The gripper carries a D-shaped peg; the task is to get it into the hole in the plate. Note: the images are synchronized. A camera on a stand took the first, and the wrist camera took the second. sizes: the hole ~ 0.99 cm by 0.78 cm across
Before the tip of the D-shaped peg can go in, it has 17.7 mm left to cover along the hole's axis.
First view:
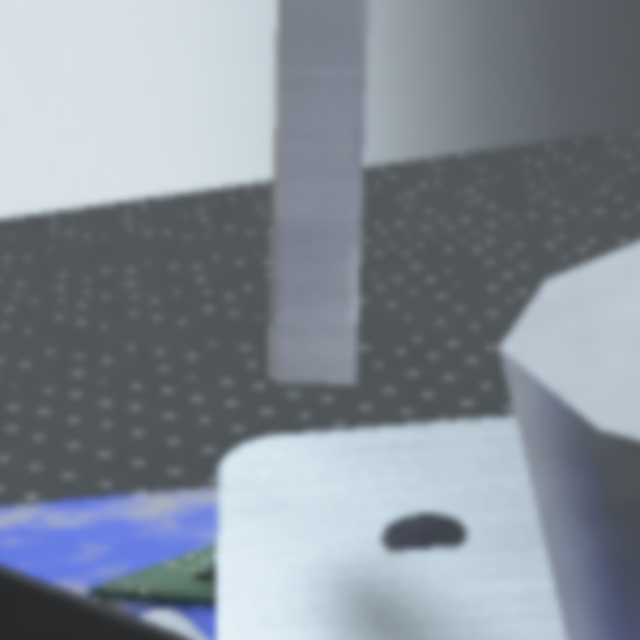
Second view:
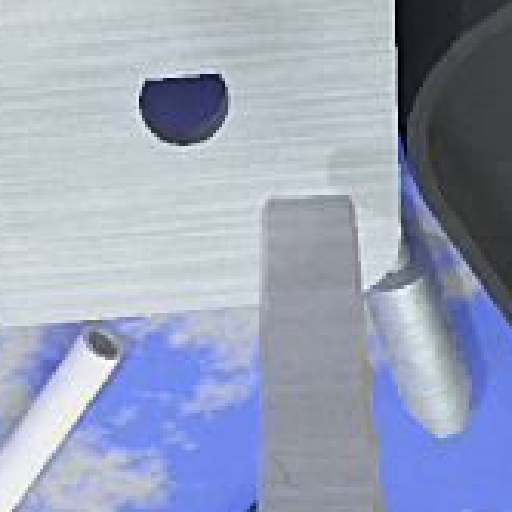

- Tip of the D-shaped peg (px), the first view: (312, 372)
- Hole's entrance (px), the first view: (424, 536)
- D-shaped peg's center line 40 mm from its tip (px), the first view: (322, 25)
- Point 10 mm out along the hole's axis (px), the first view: (418, 460)
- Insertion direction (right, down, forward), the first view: [0.12, 0.82, 0.56]
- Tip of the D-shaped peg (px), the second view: (308, 220)
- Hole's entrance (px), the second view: (184, 102)
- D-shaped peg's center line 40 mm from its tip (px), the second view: (317, 443)
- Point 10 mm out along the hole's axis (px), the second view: (190, 130)
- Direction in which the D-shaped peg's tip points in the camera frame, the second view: [0.05, -0.47, 0.88]
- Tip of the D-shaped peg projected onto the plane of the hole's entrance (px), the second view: (289, 163)
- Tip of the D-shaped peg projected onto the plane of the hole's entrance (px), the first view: (324, 506)
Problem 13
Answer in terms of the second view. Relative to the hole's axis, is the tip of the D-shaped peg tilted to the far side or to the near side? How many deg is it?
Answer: Near side, 4.4°
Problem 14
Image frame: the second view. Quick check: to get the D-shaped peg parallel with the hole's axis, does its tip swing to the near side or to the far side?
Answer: Far side
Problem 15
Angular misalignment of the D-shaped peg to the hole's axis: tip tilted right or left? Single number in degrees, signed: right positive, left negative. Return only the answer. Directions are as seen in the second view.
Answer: 7.1
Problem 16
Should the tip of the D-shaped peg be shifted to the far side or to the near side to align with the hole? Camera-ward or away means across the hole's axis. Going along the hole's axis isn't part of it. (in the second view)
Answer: Near side
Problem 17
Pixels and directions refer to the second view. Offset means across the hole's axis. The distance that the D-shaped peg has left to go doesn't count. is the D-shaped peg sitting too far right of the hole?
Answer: yes
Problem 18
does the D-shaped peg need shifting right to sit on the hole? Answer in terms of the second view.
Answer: no
